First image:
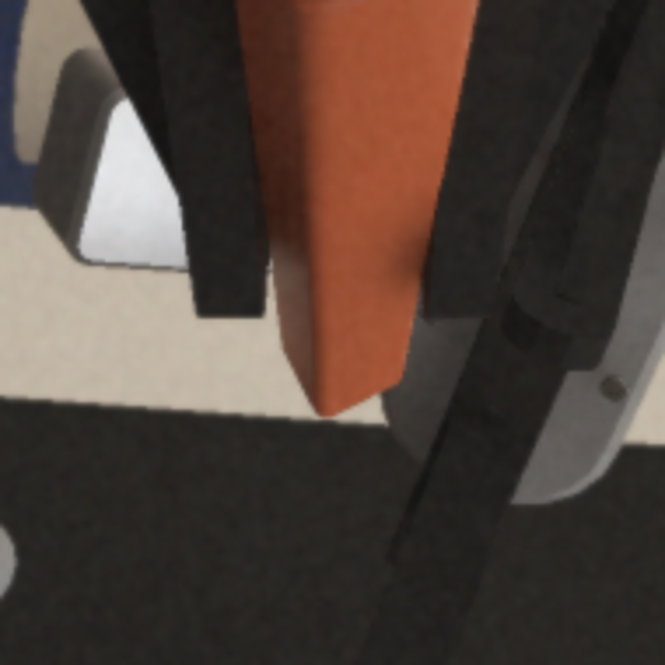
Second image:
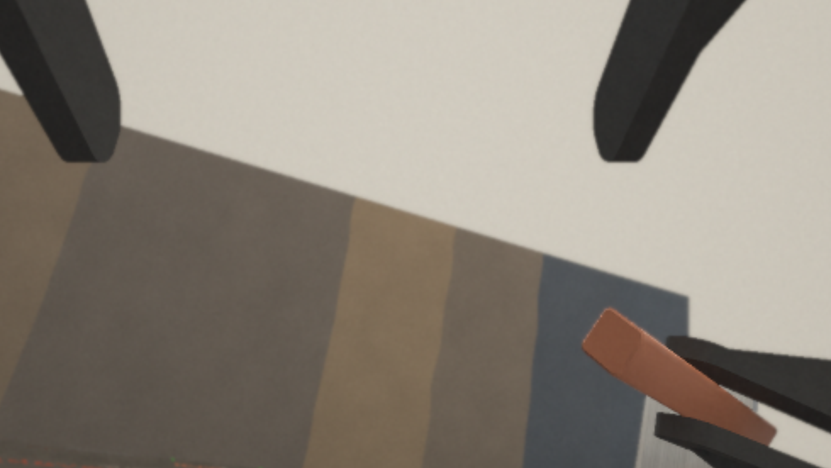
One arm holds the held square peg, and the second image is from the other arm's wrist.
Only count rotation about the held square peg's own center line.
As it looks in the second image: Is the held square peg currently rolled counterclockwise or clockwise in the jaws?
Clockwise

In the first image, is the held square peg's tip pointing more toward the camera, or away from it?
Away

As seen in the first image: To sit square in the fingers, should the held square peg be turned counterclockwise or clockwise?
Clockwise

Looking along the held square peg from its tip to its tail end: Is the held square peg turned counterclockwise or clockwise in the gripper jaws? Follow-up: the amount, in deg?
27 degrees clockwise
